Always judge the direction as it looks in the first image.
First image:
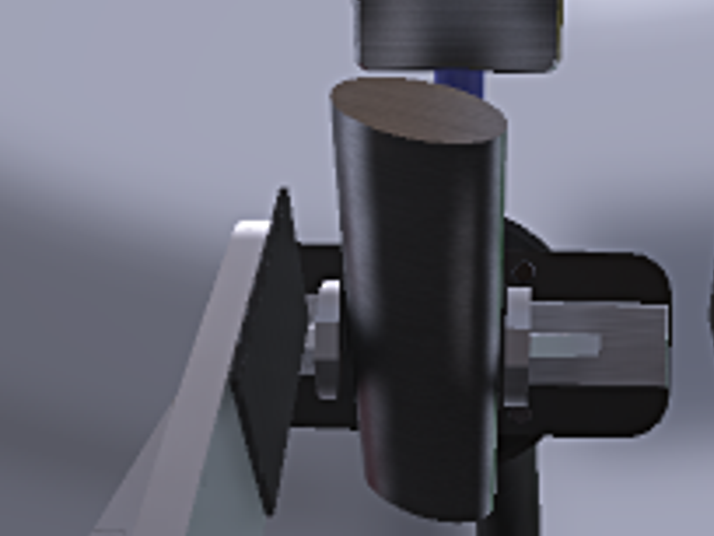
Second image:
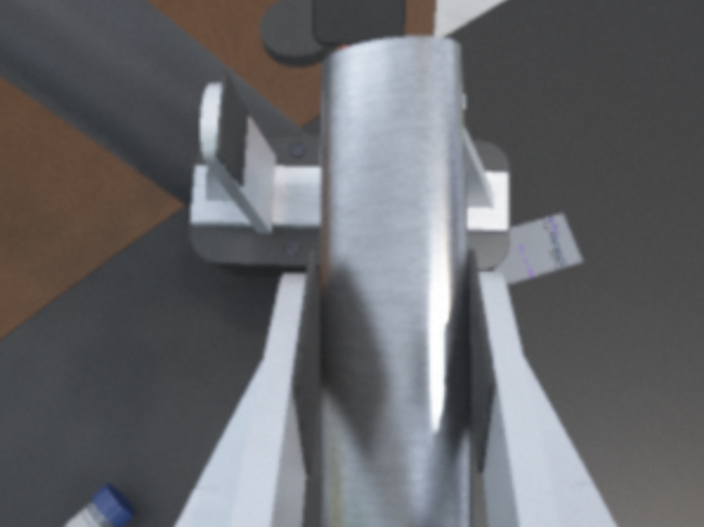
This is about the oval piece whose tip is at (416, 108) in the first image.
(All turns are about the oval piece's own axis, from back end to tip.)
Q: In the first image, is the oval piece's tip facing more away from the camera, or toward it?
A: Toward

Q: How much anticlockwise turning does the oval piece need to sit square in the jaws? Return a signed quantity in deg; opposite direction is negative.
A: 22
